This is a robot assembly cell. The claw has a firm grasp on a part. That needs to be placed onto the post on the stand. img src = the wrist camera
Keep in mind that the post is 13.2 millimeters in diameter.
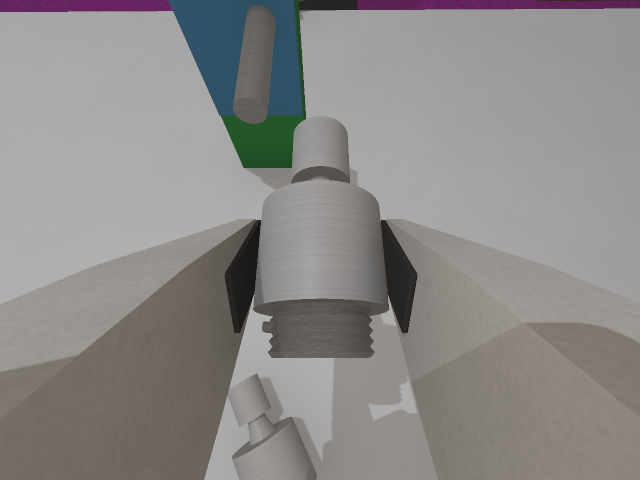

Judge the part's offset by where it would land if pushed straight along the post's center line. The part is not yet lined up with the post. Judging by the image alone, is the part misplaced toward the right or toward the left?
Toward the right
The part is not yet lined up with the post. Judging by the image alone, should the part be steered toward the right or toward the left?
Toward the left
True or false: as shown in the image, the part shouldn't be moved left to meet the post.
False
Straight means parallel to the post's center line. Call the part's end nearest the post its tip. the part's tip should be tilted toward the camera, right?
yes
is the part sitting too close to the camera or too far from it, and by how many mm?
too close to the camera, 9.1 mm
